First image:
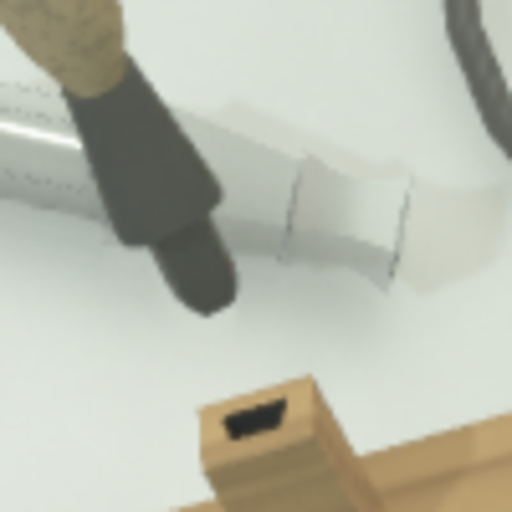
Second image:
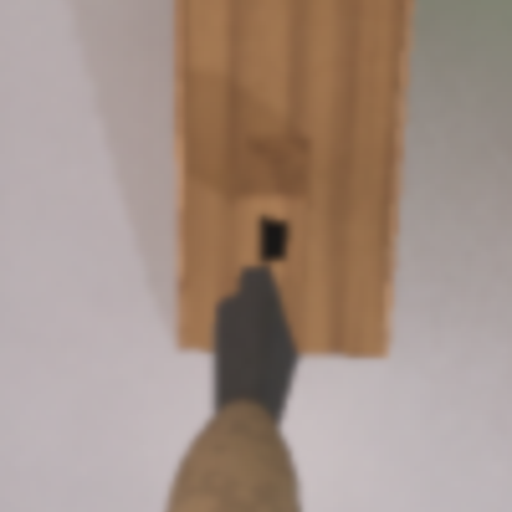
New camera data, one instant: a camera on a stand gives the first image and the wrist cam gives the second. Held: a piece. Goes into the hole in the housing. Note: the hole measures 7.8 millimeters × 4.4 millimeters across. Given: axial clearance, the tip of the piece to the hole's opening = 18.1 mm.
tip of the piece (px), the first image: [217, 303]
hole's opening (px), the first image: [255, 420]
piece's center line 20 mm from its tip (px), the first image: [151, 179]
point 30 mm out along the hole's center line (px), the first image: [154, 245]
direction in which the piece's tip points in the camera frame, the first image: [0.47, 0.64, 0.61]
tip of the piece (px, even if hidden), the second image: [263, 281]
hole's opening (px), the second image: [272, 240]
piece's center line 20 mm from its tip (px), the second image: [254, 354]
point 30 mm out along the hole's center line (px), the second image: [267, 342]
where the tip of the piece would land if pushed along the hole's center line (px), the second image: [267, 224]
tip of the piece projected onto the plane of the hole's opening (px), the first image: [276, 408]
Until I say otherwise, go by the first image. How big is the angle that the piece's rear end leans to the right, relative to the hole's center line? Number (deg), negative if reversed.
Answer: 1
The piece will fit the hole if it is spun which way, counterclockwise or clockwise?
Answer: clockwise
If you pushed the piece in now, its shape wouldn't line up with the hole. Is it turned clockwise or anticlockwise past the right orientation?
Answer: It's turned anticlockwise past it.
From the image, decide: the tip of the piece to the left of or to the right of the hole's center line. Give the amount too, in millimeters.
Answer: right, 2.7 mm
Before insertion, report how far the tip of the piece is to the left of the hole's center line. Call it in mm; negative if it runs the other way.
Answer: -2.7
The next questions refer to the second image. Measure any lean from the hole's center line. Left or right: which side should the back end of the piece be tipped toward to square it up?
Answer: Right
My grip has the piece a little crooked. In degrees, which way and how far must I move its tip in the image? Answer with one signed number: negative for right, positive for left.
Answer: 2°
